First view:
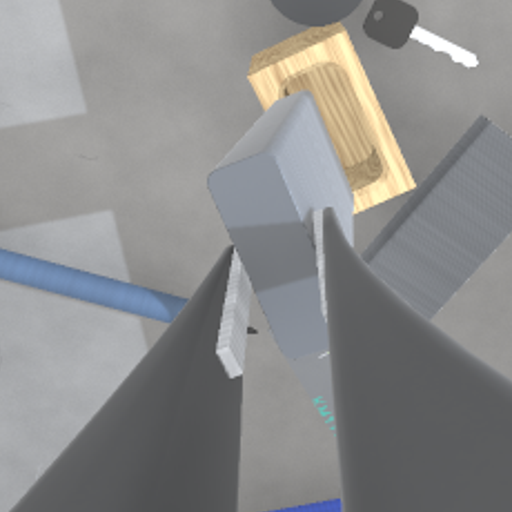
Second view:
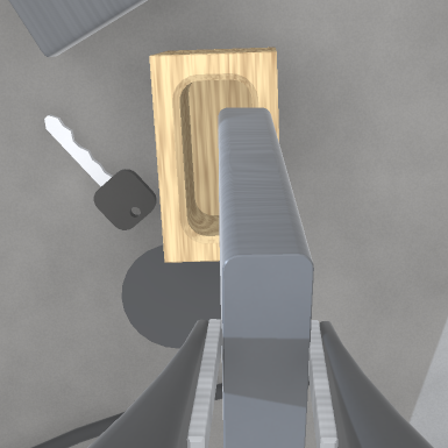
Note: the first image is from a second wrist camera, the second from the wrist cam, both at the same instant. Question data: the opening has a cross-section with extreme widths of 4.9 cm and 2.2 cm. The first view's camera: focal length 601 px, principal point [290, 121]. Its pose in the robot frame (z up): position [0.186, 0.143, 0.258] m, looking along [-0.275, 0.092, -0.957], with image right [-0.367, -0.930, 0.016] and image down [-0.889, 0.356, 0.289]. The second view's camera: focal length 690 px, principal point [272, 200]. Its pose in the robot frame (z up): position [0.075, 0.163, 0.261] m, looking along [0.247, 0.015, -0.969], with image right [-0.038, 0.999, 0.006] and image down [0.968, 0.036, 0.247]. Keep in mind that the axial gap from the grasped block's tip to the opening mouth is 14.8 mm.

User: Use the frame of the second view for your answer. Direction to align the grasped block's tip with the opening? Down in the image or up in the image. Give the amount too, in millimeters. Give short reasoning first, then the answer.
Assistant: Leading end at [244, 178], opening at [218, 161]
Gap along the axis ≈ 14.8 mm
Pushed straight in, it lands at [246, 167]
Its miss has a component of 6.4 px down in the image
Scale that way ≈ 3.19 px/mm
Offset = 6.4 / 3.19 = 2.0 mm
Final answer: up, 2.0 mm
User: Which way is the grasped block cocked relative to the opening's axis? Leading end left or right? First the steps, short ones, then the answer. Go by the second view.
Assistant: Leading end at [244, 178]
50 mm back along its center line: [254, 259]
If it were straight, that would be at [236, 228]
The difference has a component of 16.8 px right
At about 4.57 px/mm, that's 16.8 / 4.57 = 3.7 mm
Its rear end leans asin(3.7 / 50) = 4° that way, so its leading end points left
Final answer: left
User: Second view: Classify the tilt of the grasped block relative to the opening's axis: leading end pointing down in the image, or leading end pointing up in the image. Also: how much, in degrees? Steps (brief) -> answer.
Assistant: Leading end at [244, 178]
50 mm back along its center line: [254, 259]
If it were straight, that would be at [236, 228]
The difference has a component of 32.3 px down in the image
At about 4.36 px/mm, that's 32.3 / 4.36 = 7.4 mm
Its rear end leans asin(7.4 / 50) = 9° that way, so its leading end points up in the image
Final answer: up, 9°
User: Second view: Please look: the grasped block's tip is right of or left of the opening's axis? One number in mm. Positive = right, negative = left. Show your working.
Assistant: Leading end at [244, 178], opening at [218, 161]
Gap along the axis ≈ 14.8 mm
Pushed straight in, it lands at [246, 167]
Its miss has a component of 27.6 px right
Scale that way ≈ 3.25 px/mm
Offset = 27.6 / 3.25 = 8.5 mm
Final answer: +8.5
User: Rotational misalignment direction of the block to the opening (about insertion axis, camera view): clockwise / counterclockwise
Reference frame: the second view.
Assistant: clockwise
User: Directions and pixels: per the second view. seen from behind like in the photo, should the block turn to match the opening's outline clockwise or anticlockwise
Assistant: anticlockwise
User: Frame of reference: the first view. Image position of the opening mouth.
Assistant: [334, 134]
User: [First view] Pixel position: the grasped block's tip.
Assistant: [312, 152]
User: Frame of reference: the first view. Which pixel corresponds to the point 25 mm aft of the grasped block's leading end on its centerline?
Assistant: [306, 172]
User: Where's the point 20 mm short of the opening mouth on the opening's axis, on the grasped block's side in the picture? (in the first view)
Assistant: [339, 152]
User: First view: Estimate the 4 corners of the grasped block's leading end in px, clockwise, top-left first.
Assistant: [269, 103], [309, 87], [356, 200], [316, 214]
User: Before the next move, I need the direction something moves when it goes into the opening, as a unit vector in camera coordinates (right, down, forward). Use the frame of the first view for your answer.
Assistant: [-0.02, -0.29, 0.96]
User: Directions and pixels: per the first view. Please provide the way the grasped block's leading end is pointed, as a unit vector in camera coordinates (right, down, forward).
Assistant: [0.11, -0.18, 0.98]
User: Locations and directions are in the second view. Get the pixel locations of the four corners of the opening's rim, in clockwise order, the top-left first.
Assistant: [177, 81], [251, 79], [257, 236], [187, 238]
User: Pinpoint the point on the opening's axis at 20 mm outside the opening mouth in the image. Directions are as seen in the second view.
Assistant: [213, 175]
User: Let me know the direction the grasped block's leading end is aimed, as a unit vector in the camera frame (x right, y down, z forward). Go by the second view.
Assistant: [-0.08, -0.39, 0.92]
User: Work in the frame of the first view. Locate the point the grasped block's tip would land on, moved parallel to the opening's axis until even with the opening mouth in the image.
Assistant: [310, 138]
